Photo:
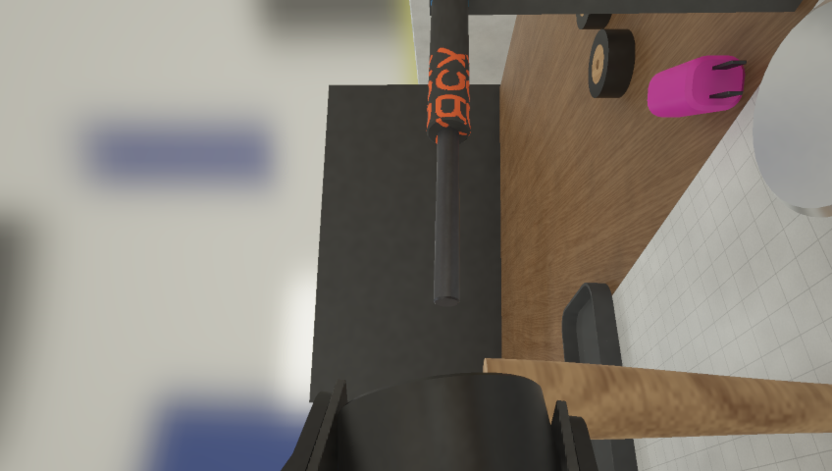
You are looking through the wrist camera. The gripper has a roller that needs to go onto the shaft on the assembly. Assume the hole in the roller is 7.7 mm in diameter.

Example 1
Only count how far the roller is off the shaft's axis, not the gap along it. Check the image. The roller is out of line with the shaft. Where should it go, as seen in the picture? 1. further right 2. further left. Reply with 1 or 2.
1
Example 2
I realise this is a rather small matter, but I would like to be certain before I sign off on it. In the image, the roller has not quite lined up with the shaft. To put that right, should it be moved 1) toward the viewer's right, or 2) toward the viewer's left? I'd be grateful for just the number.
1
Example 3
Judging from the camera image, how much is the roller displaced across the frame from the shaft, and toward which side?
1.4 mm toward the left
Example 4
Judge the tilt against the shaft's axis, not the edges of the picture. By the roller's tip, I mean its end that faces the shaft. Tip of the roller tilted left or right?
Left
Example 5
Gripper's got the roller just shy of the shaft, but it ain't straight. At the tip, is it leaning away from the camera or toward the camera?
Away
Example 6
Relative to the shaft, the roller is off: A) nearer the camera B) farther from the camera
B
